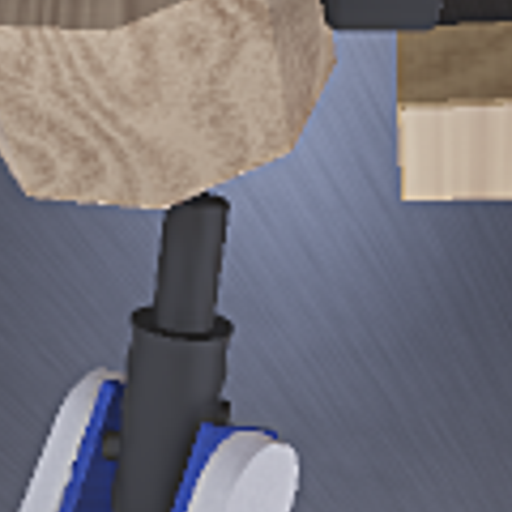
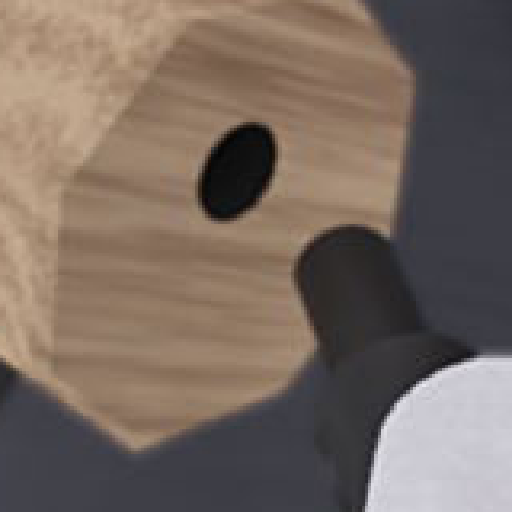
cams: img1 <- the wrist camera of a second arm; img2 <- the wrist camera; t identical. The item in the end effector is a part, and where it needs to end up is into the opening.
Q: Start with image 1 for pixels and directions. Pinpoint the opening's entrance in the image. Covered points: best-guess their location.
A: x=193, y=110

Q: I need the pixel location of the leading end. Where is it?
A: x=198, y=198

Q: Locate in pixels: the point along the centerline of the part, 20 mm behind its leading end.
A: x=172, y=396

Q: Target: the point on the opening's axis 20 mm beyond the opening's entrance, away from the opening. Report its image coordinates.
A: x=231, y=275

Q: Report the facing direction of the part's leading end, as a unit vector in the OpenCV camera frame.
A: [0.11, -0.93, -0.35]

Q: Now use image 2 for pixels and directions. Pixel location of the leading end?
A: x=343, y=265

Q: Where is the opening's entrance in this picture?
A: x=238, y=172

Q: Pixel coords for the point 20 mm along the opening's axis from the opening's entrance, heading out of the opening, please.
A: x=488, y=324

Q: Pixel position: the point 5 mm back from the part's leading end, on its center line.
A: x=366, y=320

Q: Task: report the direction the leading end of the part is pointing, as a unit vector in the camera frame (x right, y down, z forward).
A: [-0.31, -0.69, 0.65]

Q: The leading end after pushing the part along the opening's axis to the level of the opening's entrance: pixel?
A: x=227, y=193

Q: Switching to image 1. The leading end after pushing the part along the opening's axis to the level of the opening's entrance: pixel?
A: x=178, y=114

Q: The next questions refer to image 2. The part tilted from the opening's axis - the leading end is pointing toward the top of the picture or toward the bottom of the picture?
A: Up

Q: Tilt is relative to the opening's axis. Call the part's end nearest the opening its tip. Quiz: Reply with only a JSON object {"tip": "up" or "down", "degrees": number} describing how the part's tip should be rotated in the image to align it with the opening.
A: {"tip": "down", "degrees": 23}

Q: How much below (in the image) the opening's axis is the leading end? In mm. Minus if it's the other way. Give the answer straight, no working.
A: 1.4

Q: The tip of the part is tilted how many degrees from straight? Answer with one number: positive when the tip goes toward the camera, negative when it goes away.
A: -21°

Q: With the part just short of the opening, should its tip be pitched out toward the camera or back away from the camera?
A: Out toward the camera

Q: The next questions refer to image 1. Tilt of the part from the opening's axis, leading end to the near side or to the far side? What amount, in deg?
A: Far side, 23°

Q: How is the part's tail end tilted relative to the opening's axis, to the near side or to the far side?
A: Near side
